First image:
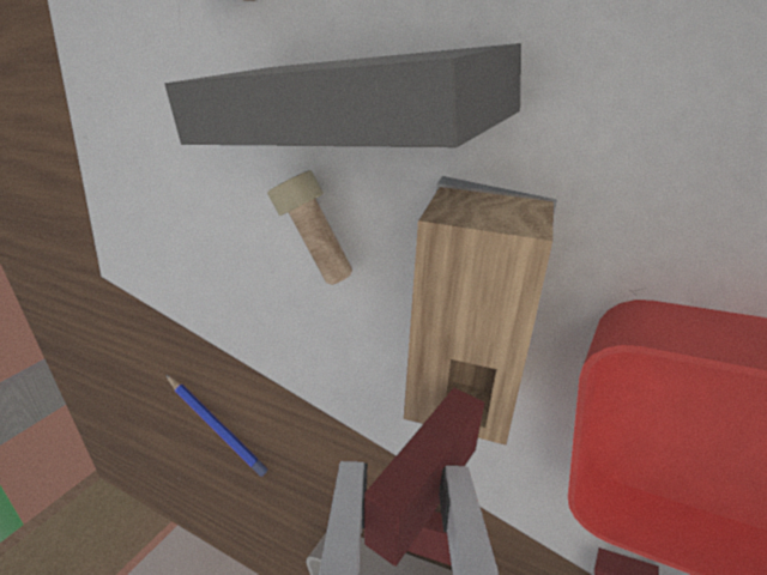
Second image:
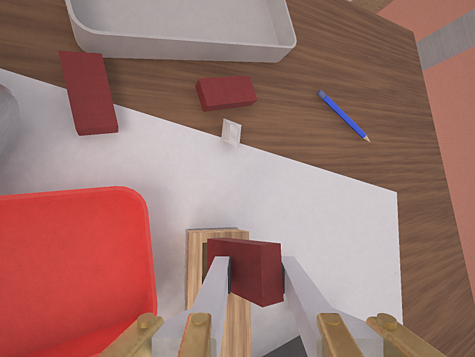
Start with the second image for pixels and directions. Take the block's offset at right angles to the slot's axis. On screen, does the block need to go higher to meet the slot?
No

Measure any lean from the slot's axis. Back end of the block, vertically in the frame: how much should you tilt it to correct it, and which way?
2°, down

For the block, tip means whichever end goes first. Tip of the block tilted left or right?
Left

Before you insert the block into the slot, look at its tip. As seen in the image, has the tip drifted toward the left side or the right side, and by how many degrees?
The left side, 18 degrees

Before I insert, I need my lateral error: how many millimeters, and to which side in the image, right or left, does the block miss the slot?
1 mm, left

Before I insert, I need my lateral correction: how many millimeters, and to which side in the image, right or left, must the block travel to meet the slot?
1 mm, right
